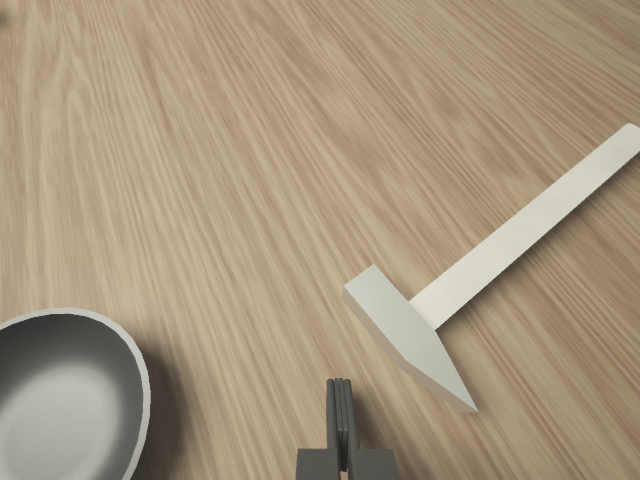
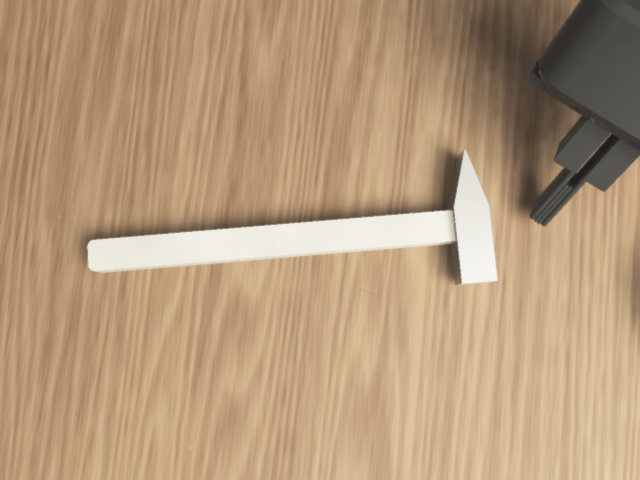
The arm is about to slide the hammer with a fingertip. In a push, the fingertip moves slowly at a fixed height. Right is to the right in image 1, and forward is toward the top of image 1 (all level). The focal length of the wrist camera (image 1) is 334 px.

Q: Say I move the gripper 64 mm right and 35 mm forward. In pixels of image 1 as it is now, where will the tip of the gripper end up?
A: (455, 323)

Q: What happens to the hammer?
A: It slides, and turns counterclockwise by about 20° (seen from above).
